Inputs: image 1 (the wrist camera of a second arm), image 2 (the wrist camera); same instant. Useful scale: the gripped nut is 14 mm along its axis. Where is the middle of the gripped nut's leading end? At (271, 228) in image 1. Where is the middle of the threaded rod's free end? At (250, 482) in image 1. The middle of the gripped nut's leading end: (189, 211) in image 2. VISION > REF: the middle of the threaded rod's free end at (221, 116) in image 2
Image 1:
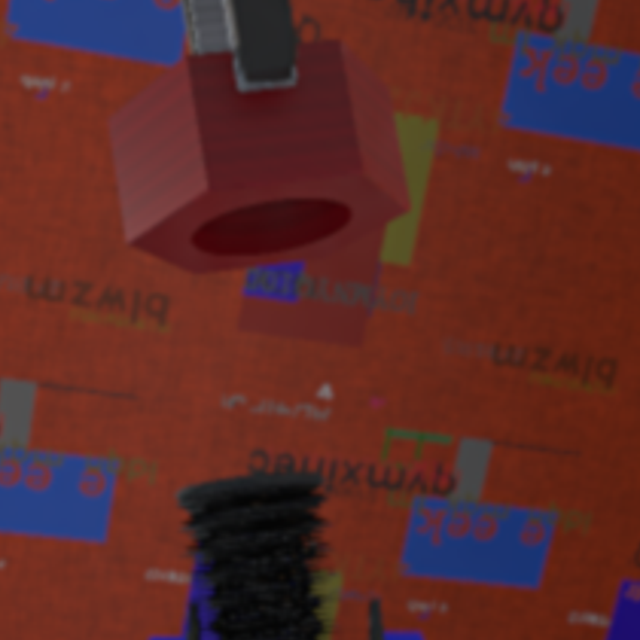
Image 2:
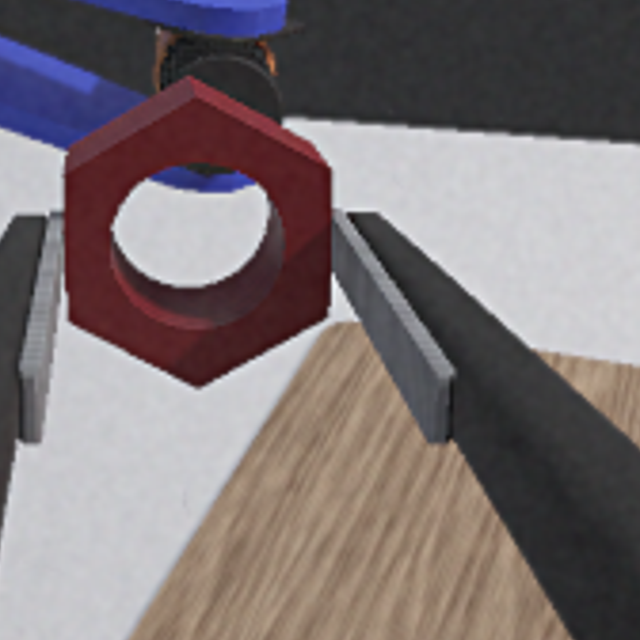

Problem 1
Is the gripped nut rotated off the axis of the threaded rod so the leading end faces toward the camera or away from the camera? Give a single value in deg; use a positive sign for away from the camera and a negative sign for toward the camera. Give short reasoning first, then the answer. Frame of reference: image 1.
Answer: Leading end at (271, 228)
10 mm back along its center line: (256, 136)
If it were straight, that would be at (259, 134)
The difference has a component of 1.4 px away from the camera
At about 3.37 px/mm, that's 1.4 / 3.37 = 0.4 mm
Its tail end leans asin(0.4 / 10) = 2° that way, so its leading end points toward the camera
So: -2
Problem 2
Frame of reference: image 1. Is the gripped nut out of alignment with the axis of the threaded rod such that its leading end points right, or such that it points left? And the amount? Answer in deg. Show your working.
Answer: Leading end at (271, 228)
10 mm back along its center line: (256, 136)
If it were straight, that would be at (259, 134)
The difference has a component of 3.9 px left
At about 9.73 px/mm, that's 3.9 / 9.73 = 0.4 mm
Its tail end leans asin(0.4 / 10) = 2° that way, so its leading end points right
So: right, 2°
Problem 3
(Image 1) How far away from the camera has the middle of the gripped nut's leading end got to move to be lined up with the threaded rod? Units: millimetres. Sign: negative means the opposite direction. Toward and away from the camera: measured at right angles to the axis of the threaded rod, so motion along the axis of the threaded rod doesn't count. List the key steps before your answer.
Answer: Image 1: leading end at (271, 228), threaded rod at (250, 482)
Image 2: leading end at (189, 211), threaded rod at (221, 116)
Let g be the gap along the axis, d the offset away from image 1's camera, and s the offset to the right in image 1
s ≈ 5.4 mm
In image 1 it looks 25.3 mm out along the axis: 0.99 g - 0.11 d = 25.3
In image 2 it looks -5.1 mm across the axis (right is positive): 0.96 d - 0.3 s = -5.1
Solving: g = 25.2 mm, d = -3.6 mm
So: 3.6
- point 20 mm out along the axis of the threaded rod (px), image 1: (226, 292)
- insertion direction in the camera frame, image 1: [0.12, 0.98, -0.13]
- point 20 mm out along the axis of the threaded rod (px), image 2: (228, 155)
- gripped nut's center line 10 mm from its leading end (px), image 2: (195, 237)
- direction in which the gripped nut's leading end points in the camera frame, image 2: [0.04, -0.24, 0.97]
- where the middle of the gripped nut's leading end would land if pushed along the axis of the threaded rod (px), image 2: (186, 154)
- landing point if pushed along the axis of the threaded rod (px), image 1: (302, 471)
